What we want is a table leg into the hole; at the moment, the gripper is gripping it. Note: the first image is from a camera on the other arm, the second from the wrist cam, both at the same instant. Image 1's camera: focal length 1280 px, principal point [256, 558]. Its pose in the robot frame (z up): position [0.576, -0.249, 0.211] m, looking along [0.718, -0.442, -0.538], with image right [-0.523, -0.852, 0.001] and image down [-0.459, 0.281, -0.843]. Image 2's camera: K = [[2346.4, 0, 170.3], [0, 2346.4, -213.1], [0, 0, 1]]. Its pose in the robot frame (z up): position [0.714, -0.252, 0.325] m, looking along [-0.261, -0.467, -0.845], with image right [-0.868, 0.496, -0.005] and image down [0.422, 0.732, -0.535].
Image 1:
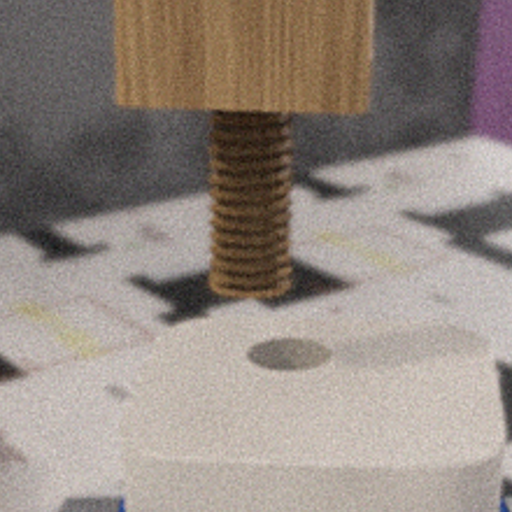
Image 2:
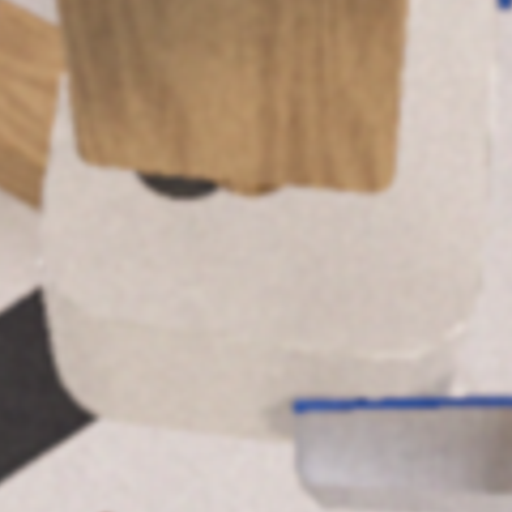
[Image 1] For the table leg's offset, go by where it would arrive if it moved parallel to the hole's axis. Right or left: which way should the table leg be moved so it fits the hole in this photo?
right

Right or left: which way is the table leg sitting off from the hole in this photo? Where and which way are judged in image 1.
left

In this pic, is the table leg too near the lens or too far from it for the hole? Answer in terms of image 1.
Too near
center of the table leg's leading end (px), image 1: [249, 286]
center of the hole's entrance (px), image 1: [289, 354]
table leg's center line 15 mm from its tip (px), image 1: [251, 122]
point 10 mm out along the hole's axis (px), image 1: [289, 259]
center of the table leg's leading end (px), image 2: [253, 149]
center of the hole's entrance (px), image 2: [184, 147]
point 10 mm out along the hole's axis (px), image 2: [183, 94]
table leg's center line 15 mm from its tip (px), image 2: [249, 56]
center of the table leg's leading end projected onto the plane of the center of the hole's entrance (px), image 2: [250, 196]
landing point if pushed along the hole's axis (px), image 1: [251, 375]

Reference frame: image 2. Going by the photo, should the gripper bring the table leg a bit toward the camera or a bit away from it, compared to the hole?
A bit away from the camera, 3.9 mm.

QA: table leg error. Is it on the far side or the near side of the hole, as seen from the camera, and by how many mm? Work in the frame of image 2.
Near side, 3.9 mm
